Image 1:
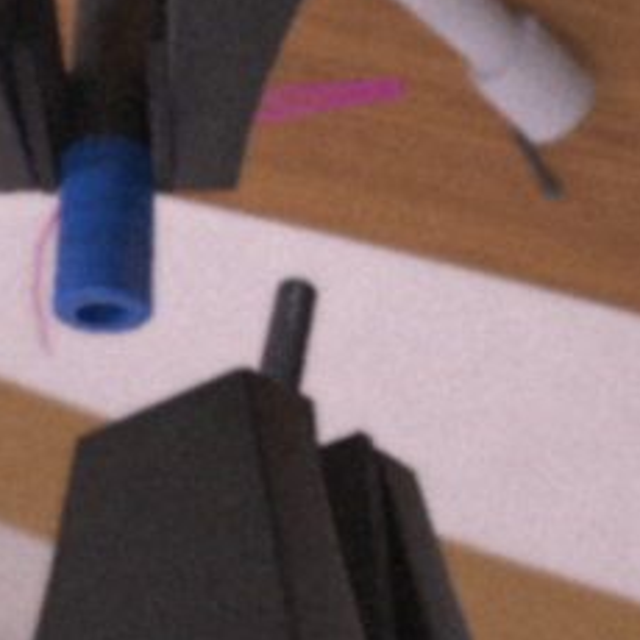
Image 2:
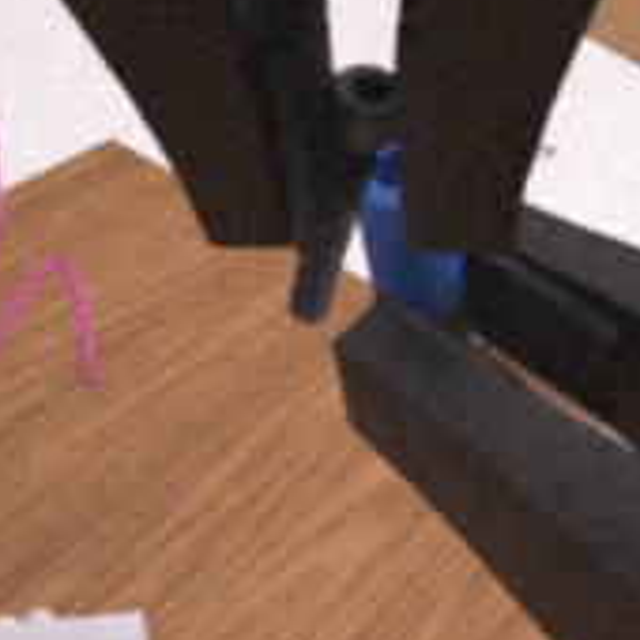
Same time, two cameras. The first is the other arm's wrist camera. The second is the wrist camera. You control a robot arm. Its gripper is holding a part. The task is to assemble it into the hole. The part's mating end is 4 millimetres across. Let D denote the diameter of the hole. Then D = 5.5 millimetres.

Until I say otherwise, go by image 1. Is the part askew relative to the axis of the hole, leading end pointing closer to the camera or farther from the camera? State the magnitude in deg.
farther, 16°
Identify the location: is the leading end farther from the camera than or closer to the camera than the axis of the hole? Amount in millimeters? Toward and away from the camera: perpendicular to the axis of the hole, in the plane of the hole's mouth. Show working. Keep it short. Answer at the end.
Image 1: leading end at (297, 290), hole at (102, 315)
Image 2: leading end at (307, 307), hole at (397, 168)
Let g be the gap along the axis, d the offset away from image 1's camera, and s the offset to the right in image 1
s ≈ 18.2 mm
In image 1 it looks -2.9 mm out along the axis: 0.9 g + 0.42 d - 0.05 s = -2.9
In image 2 it looks -10.1 mm across the axis (right is positive): -0.63 d - 0.77 s = -10.1
Solving: g = 0.7 mm, d = -6.2 mm
Final answer: closer, 6.2 mm
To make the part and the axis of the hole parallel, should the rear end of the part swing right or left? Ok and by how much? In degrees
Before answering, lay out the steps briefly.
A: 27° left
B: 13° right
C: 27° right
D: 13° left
Leading end at (297, 290)
10 mm back along its center line: (280, 376)
If it were straight, that would be at (302, 394)
The difference has a component of 25.1 px left
At about 11.65 px/mm, that's 25.1 / 11.65 = 2.2 mm
Its rear end leans asin(2.2 / 10) = 13° that way, so its leading end points right
Final answer: B
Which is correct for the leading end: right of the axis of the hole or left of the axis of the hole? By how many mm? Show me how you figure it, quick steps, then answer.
Leading end at (297, 290), hole at (102, 315)
Gap along the axis ≈ 0.7 mm
Pushed straight in, it lands at (296, 283)
Its miss has a component of 195.0 px right
Scale that way ≈ 10.69 px/mm
Offset = 195.0 / 10.69 = 18.2 mm
Final answer: right, 18.2 mm
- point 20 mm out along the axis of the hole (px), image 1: (96, 517)
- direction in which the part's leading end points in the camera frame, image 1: [0.21, -0.75, 0.63]
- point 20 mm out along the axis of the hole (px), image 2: (370, 8)
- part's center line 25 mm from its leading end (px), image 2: (365, 109)
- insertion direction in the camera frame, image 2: [0.05, 0.55, 0.83]
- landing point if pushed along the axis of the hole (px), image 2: (309, 312)
